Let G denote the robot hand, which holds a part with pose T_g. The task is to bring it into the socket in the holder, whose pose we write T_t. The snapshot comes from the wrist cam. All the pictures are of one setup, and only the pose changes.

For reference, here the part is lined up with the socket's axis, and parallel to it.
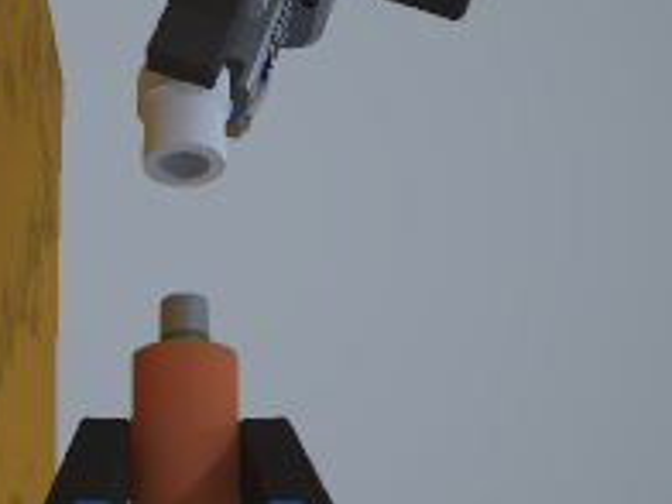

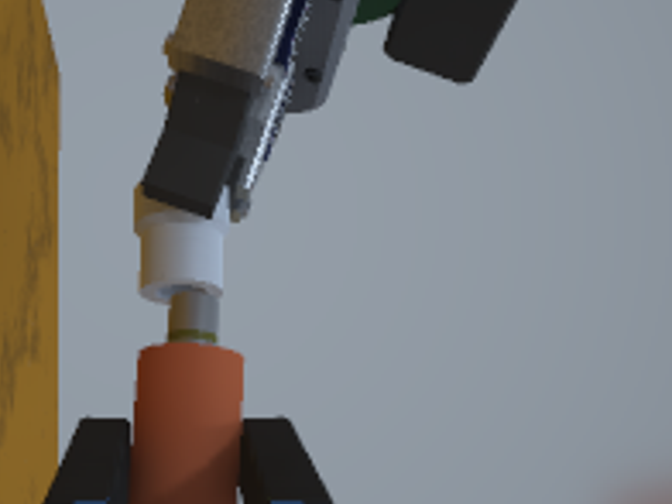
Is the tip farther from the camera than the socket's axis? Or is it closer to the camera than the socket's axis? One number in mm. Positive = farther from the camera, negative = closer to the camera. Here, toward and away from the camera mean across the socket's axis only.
-14
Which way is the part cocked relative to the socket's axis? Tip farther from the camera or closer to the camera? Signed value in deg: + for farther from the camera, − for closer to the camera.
1
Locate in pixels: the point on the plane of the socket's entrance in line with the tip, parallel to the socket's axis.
x=194, y=269

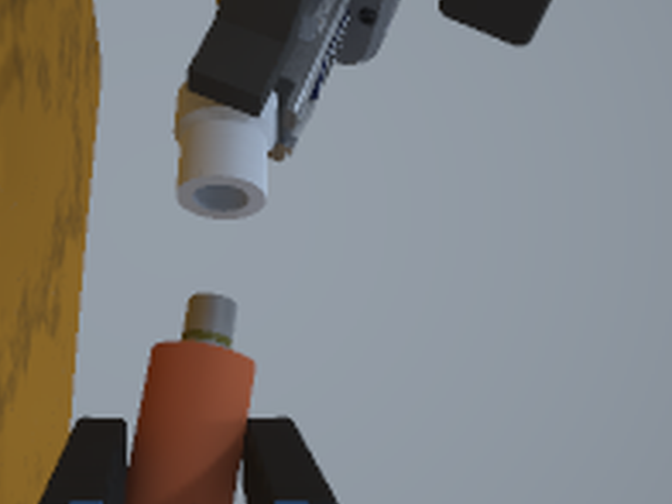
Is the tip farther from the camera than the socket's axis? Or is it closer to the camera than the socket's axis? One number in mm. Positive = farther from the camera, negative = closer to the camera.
7
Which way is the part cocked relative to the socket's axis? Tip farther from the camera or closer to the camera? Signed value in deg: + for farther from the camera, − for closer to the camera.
-2
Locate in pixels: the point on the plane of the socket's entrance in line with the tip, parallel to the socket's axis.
x=219, y=215

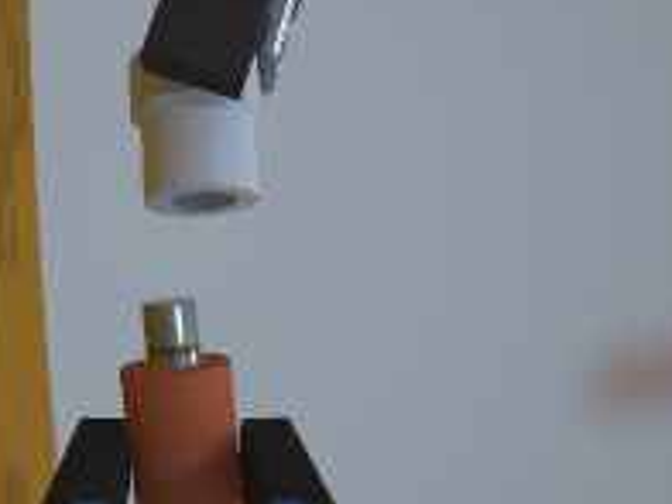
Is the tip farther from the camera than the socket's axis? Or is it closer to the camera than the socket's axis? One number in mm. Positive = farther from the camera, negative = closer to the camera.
21
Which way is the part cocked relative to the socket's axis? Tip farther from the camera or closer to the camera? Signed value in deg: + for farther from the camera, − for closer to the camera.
-15
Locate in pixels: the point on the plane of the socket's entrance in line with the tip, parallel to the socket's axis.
x=164, y=236

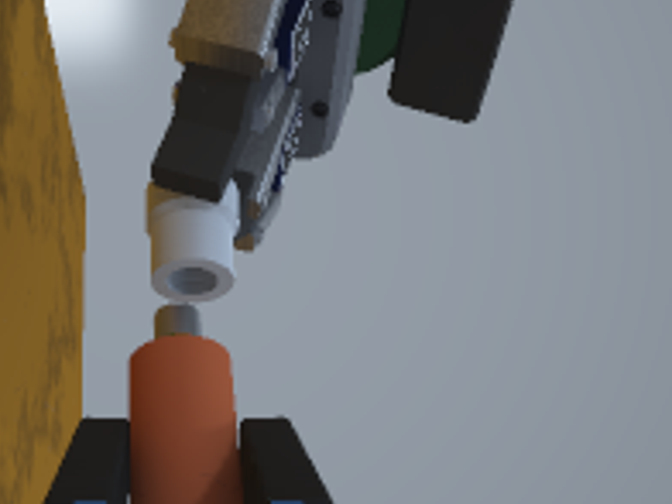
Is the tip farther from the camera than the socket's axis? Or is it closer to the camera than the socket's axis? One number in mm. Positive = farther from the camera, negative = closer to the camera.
-2
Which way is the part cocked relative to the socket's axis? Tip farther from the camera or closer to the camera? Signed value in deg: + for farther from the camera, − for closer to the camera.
6
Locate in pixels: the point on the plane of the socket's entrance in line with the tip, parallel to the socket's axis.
x=177, y=276

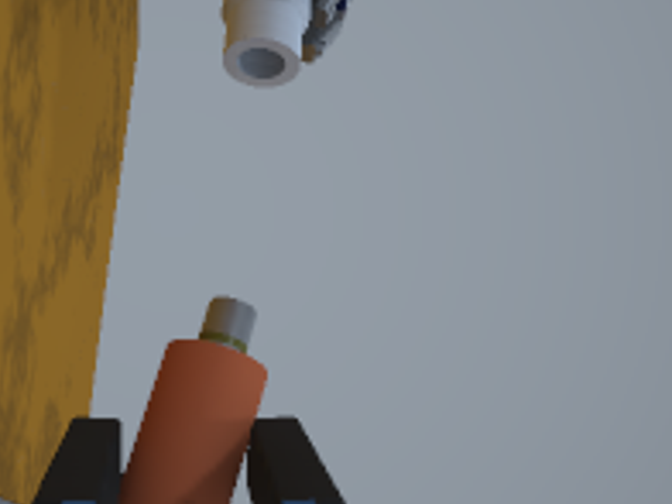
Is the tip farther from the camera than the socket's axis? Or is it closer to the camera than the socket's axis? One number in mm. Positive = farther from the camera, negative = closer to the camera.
3
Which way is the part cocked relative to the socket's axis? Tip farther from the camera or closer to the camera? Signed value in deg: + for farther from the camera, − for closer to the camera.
-1
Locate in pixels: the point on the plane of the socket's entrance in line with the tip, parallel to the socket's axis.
x=257, y=71

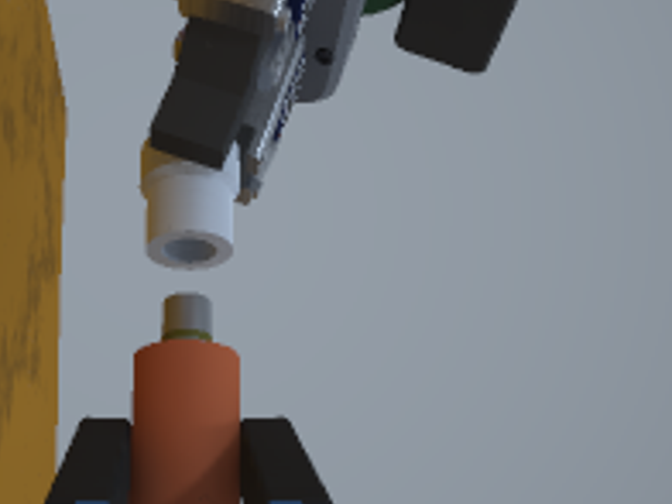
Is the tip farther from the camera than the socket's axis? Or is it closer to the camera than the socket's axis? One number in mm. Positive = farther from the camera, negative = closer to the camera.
1
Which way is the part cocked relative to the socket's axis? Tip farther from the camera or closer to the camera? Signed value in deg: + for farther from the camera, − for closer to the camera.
0
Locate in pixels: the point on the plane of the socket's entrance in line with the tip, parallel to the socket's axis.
x=187, y=252

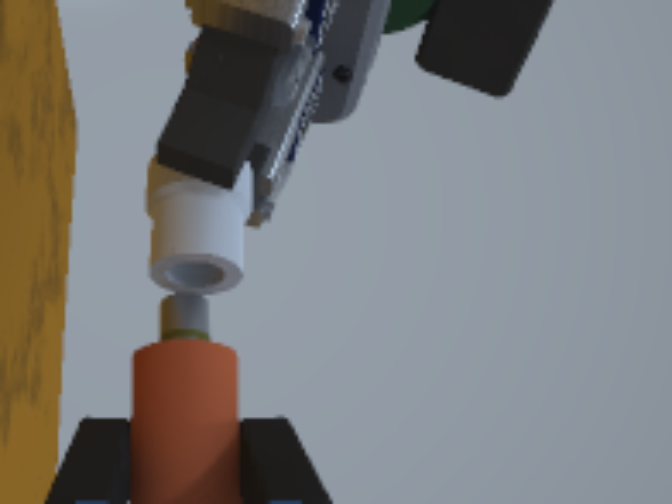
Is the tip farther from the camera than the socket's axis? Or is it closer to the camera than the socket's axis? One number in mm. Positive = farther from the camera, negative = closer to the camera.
7
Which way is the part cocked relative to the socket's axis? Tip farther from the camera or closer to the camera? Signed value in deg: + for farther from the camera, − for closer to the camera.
-2
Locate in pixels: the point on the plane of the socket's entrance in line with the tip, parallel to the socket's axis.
x=185, y=291
